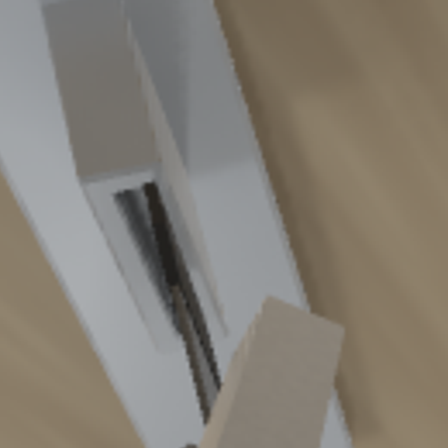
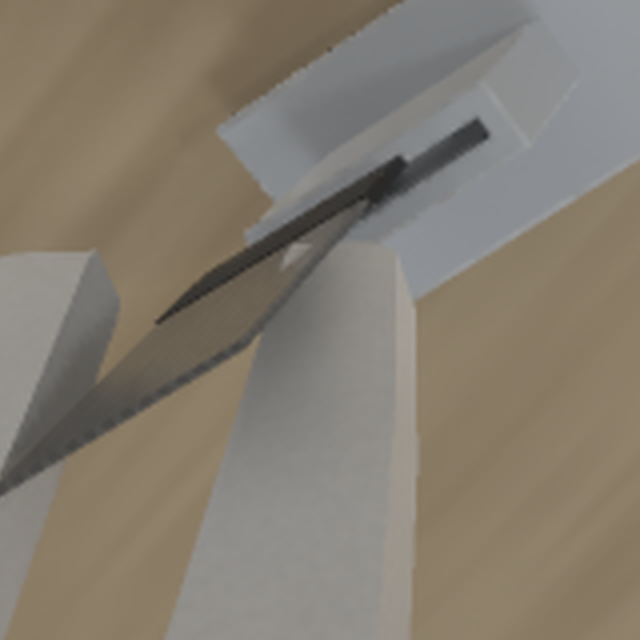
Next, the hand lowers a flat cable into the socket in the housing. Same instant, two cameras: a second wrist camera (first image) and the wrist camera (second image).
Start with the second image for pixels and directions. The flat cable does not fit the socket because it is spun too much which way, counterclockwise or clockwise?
clockwise

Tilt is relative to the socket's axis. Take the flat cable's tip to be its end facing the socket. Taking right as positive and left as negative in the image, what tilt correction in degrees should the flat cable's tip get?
2.0°

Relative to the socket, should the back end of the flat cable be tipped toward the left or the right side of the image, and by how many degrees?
Toward the left side, 2.0 degrees

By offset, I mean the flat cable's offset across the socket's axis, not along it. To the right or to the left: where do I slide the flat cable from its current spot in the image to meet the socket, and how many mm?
To the right, 5 mm

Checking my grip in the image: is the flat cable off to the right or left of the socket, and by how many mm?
Left, 5 mm

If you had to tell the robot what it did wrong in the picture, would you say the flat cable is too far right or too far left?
I'd say it's too far left.

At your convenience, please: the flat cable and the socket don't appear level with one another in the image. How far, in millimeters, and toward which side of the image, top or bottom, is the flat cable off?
Toward the bottom, 1 mm

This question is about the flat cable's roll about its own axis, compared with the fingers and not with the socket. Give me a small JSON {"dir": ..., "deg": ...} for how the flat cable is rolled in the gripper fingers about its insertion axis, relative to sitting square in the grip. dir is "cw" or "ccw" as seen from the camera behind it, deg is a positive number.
{"dir": "ccw", "deg": 29.3}

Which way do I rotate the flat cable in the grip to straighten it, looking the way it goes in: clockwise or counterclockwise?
clockwise
